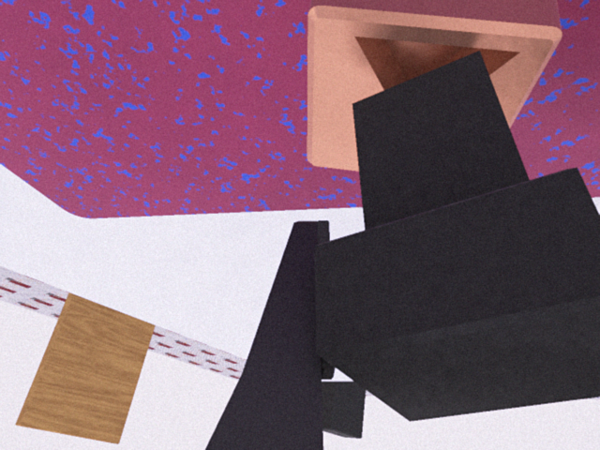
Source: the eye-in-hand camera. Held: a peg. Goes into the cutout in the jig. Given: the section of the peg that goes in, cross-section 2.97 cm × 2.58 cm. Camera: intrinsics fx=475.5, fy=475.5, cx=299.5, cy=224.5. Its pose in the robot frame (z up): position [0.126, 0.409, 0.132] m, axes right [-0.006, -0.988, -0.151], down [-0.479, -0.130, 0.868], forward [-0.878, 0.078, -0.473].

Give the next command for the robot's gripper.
Tilt the peg's back end 10° left and 6° to the far side, pivoting on its tip. Twist it 29° clockwise, as seen from its back end. Move the peg 2.9 mm to the near side. Then push it straight in.
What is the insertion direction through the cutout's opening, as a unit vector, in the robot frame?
[0.00, 0.00, -1.00]
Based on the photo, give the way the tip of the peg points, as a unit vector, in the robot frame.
[-0.14, 0.15, -0.98]
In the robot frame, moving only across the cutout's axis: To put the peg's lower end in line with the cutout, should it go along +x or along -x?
+x
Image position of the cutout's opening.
[425, 79]
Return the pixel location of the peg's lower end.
[423, 103]
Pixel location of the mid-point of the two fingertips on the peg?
[453, 228]
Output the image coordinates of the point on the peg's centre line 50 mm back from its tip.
[466, 286]
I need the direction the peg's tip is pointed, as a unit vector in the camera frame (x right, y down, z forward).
[0.00, -0.80, 0.59]
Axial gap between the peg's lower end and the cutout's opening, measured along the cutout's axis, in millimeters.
4.8 mm
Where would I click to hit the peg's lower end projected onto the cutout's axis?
[425, 94]
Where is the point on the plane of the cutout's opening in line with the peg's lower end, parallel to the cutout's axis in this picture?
[423, 88]
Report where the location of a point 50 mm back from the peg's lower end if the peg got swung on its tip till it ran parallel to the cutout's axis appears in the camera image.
[415, 299]
